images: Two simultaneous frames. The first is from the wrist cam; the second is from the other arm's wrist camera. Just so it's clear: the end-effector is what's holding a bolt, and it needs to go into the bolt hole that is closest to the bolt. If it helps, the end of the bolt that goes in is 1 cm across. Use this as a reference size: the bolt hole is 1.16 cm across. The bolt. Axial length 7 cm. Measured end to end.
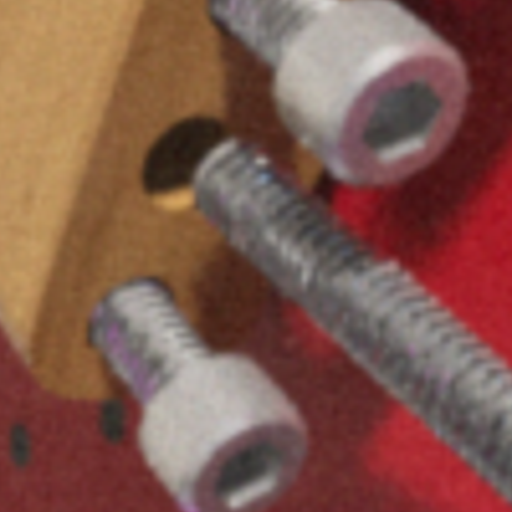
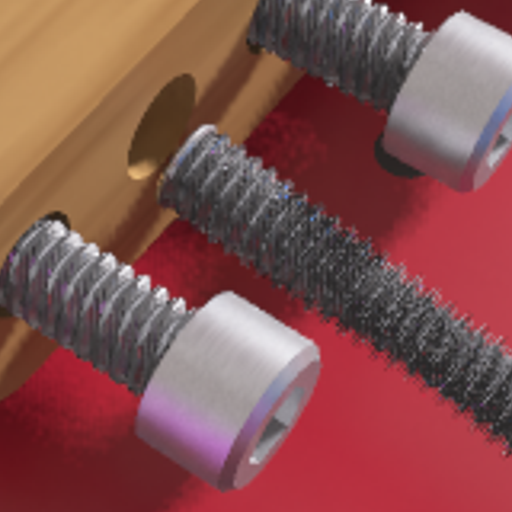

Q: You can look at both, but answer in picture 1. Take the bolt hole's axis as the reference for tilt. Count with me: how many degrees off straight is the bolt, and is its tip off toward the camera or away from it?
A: 7 degrees, toward the camera.

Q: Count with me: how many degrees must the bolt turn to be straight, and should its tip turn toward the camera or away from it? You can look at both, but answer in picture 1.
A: 7 degrees, away from the camera.
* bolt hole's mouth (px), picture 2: [162, 127]
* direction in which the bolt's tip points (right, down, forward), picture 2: [-0.79, -0.60, 0.15]

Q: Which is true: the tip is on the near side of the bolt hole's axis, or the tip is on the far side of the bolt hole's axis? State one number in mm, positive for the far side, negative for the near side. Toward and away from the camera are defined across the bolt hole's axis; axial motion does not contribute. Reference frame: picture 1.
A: 2.9

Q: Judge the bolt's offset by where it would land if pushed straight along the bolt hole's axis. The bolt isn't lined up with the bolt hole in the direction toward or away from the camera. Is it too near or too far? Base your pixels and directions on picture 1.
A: Too far
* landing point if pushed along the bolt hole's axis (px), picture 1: [216, 163]
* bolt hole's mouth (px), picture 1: [189, 161]
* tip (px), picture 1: [227, 175]
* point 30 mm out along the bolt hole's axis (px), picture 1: [330, 319]
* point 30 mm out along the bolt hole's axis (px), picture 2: [420, 279]
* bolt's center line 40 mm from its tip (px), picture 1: [469, 397]

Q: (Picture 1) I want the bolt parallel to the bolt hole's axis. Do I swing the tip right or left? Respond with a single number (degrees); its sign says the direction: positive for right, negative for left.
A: 4

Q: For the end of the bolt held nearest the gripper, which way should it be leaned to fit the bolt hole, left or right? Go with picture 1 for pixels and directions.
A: left
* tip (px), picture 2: [182, 162]
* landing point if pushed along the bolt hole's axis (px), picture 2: [161, 150]
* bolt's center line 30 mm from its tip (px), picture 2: [423, 337]

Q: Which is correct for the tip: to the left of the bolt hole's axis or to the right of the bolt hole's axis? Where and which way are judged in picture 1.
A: right

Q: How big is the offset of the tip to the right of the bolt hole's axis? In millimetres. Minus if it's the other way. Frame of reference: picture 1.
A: 2.0

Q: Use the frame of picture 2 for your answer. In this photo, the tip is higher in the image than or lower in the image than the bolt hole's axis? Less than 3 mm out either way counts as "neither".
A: neither

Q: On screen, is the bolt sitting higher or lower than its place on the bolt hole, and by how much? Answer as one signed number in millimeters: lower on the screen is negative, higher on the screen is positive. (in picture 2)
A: -2.0 mm
